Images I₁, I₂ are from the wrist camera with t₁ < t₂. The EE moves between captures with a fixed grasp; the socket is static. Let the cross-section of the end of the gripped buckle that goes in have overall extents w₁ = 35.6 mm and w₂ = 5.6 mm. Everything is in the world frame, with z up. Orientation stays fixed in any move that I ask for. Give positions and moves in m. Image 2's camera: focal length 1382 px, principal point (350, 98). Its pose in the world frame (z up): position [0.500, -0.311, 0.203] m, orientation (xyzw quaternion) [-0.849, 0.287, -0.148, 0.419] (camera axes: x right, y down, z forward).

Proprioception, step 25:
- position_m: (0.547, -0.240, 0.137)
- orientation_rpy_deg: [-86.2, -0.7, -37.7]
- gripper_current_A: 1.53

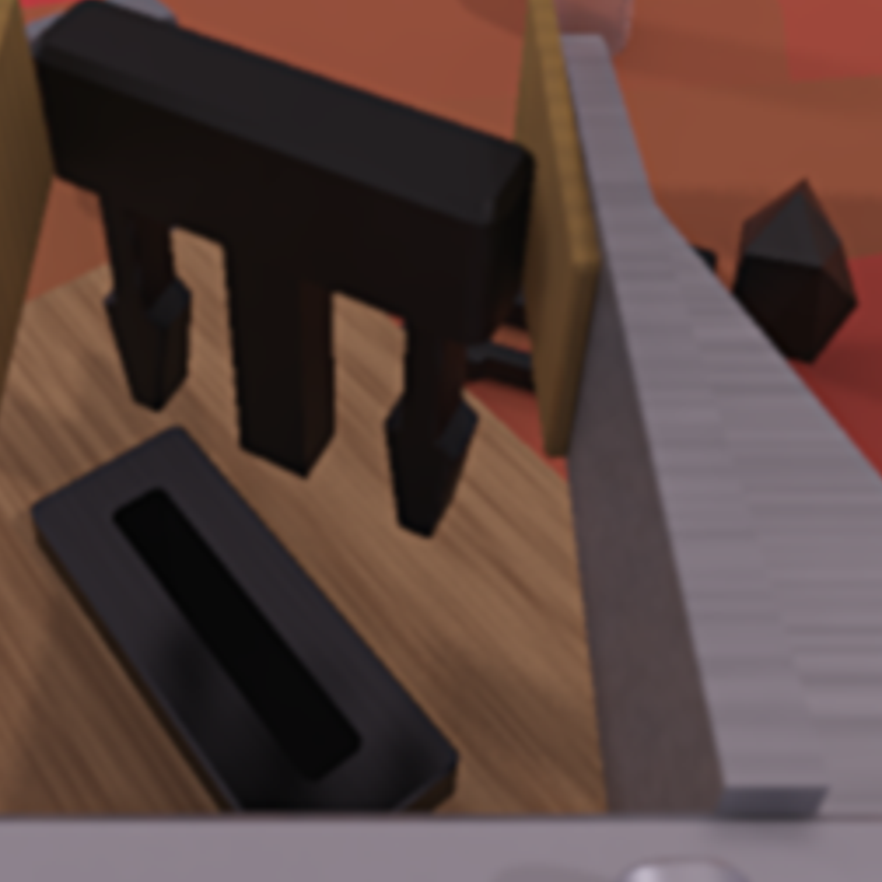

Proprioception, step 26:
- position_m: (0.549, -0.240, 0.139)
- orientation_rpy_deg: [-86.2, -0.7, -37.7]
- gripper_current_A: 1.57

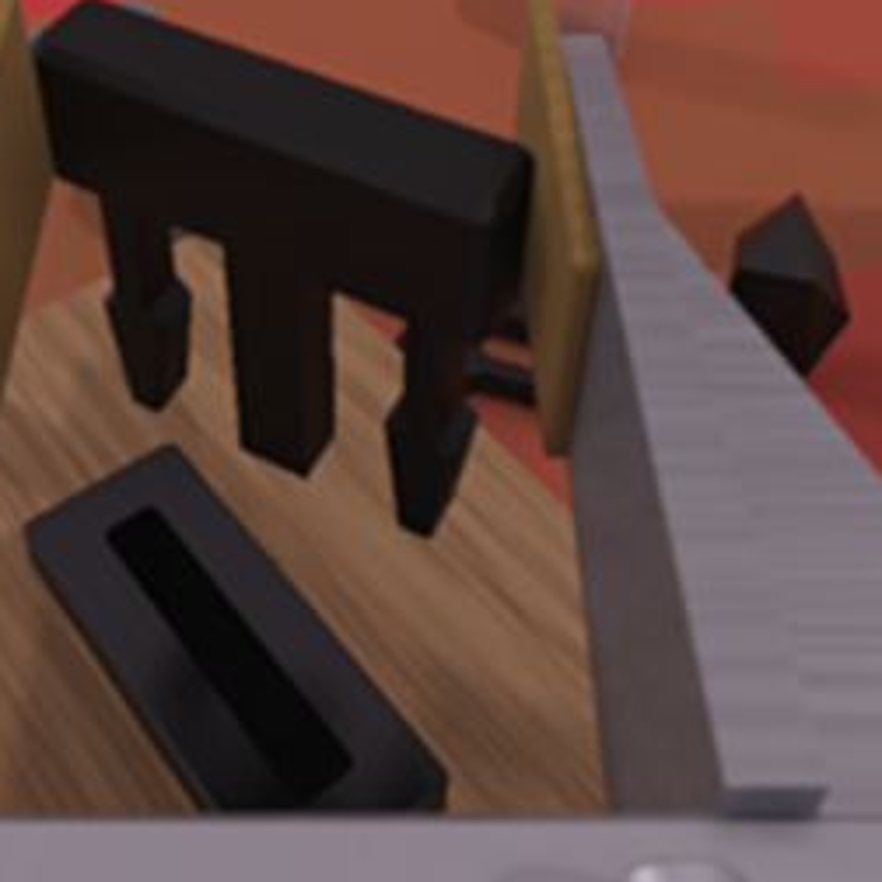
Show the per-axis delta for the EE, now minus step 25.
(0.002, 0.000, 0.002)
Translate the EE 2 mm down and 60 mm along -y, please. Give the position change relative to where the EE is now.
(0.000, -0.060, -0.002)
